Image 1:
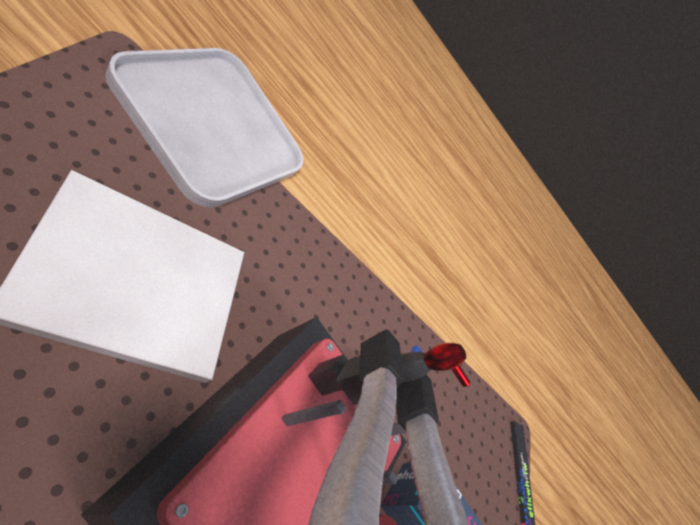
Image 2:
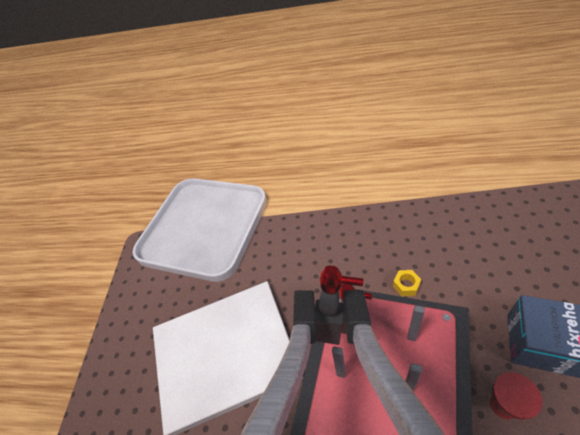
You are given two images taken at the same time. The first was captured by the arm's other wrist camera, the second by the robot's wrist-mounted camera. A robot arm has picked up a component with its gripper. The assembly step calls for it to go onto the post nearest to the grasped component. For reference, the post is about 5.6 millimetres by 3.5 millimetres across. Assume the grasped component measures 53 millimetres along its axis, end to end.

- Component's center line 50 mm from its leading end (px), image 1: (455, 353)
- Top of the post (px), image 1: (342, 406)
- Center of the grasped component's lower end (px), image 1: (349, 383)
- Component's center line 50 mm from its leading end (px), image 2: (331, 273)

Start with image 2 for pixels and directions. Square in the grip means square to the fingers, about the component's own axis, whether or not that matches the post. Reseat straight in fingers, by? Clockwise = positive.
-9°

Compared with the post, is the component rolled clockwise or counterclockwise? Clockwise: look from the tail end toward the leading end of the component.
Counterclockwise
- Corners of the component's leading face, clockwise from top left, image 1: (345, 362), (362, 386), (353, 406), (335, 381)
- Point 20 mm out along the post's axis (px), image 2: (334, 334)
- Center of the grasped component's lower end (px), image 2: (327, 332)
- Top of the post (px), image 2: (337, 349)
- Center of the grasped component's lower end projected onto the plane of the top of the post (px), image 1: (341, 386)
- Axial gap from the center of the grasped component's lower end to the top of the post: 5 mm
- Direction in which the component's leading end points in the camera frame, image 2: [0.04, 0.72, 0.69]

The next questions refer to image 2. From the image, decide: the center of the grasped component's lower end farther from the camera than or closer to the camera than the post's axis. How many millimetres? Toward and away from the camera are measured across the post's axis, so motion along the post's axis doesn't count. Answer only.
Farther, 8 mm

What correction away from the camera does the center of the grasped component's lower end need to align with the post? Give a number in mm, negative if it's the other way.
-8

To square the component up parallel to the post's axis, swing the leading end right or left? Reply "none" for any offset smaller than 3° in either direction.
Right
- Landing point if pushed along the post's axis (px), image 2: (328, 336)

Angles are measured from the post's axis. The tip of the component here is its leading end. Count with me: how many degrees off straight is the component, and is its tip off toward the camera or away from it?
6 degrees, toward the camera.

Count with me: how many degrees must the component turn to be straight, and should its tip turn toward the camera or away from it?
6 degrees, away from the camera.

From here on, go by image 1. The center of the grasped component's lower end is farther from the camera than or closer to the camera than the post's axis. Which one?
Farther
